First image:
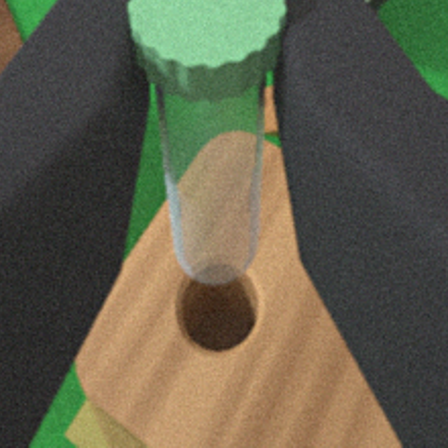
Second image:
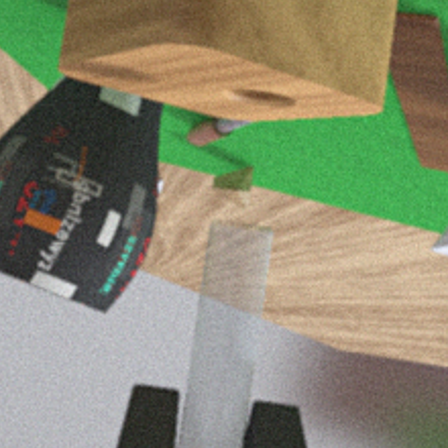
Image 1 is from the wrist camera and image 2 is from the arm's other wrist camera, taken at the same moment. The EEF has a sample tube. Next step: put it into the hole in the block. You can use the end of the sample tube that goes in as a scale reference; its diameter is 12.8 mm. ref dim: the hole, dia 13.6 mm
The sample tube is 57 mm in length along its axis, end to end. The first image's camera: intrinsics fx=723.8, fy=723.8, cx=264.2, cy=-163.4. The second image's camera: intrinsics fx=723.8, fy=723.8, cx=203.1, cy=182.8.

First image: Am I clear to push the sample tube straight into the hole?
Yes. It's lined up and straight, so slide it straight in.
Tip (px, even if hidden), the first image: [216, 240]
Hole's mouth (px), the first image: [220, 304]
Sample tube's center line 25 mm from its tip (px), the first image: [213, 157]
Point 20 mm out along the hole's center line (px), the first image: [218, 256]
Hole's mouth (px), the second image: [258, 98]
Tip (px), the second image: [242, 223]
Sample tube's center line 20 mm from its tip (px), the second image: [228, 322]
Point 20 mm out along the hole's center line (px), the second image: [244, 194]
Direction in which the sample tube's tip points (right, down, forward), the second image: [0.14, -0.99, 0.07]
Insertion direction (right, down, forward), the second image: [0.15, -0.99, 0.07]
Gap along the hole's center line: 26.0 mm
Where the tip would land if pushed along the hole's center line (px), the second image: [260, 98]
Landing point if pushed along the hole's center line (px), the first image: [218, 304]
